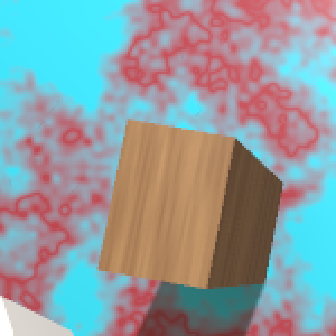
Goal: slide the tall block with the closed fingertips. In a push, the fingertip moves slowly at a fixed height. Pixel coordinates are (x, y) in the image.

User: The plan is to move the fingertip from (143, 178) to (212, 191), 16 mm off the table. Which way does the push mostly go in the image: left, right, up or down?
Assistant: right

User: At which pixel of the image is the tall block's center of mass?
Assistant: (209, 217)

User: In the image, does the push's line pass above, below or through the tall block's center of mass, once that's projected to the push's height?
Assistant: Above it

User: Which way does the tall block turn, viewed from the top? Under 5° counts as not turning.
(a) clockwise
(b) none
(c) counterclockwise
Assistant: a
